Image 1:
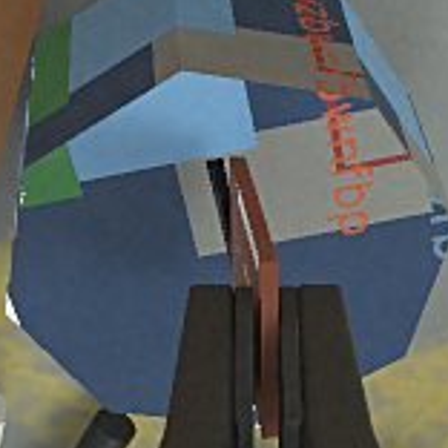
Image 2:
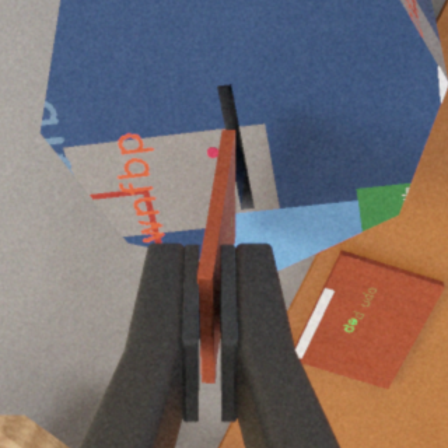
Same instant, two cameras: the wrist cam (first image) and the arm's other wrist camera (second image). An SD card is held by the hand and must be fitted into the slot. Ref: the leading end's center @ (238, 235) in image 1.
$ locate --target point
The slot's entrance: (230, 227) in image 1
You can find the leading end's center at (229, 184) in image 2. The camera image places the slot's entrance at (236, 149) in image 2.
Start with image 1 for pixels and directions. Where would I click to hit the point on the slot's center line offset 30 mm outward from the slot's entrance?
(248, 368)
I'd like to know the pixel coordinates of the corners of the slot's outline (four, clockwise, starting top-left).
(205, 160), (222, 157), (252, 289), (236, 292)
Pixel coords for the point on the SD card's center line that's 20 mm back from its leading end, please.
(257, 305)
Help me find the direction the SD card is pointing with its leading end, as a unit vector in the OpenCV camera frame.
[-0.12, -0.47, 0.88]
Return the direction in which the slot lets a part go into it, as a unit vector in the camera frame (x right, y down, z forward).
[-0.08, -0.63, 0.78]
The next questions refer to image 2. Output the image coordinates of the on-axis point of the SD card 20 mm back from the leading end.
(215, 273)
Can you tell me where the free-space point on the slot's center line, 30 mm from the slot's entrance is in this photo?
(223, 251)
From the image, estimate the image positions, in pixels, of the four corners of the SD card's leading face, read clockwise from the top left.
(222, 128), (235, 129), (235, 236), (223, 235)
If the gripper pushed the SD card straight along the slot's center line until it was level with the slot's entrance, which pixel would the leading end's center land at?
(231, 165)
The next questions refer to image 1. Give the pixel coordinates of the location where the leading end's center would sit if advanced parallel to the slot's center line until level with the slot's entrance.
(235, 209)
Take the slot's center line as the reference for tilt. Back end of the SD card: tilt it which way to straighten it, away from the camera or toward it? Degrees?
Away from the camera, 10.6°
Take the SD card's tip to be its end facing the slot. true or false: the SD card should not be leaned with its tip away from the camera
true
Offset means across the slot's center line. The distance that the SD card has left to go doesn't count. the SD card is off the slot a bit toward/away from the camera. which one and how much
toward, 3.1 mm
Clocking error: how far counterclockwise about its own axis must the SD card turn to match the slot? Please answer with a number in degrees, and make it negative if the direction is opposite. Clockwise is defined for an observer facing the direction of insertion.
10.2
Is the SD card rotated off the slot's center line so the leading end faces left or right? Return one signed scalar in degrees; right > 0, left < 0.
-3.1
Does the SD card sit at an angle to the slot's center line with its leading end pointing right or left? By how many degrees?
3.1° left
